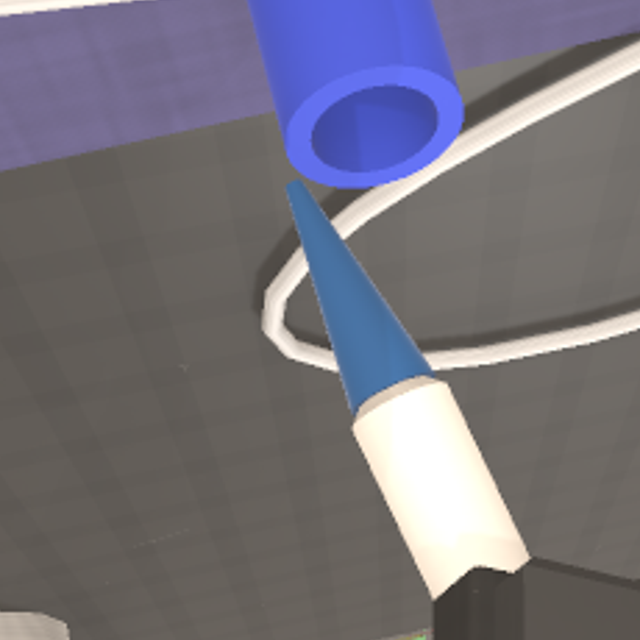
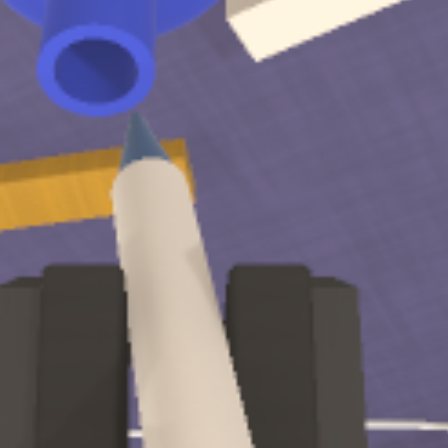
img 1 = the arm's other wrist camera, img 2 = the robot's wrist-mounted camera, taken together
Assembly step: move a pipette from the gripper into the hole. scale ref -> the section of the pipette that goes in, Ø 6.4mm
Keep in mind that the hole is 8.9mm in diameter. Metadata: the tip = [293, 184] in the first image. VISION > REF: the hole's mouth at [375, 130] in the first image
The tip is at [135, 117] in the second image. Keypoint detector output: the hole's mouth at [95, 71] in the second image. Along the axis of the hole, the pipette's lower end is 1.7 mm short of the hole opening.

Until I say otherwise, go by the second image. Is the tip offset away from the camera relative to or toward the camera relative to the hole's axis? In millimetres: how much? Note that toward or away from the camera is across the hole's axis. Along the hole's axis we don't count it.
away, 4.5 mm

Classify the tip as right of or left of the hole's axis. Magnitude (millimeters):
right, 4.5 mm

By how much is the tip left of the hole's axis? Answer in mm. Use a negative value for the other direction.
-4.5

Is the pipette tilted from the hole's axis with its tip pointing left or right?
left

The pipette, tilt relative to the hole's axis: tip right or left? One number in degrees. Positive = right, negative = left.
-5

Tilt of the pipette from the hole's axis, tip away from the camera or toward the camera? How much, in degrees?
away, 17°

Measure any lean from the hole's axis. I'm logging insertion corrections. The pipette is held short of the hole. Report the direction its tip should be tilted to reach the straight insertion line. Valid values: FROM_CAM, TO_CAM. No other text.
TO_CAM
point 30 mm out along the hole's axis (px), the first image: [488, 534]
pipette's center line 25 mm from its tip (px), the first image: [451, 515]
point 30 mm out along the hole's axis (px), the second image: [78, 290]
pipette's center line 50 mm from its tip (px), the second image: [193, 422]
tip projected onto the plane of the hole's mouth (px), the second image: [136, 106]
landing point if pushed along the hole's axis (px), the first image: [288, 163]
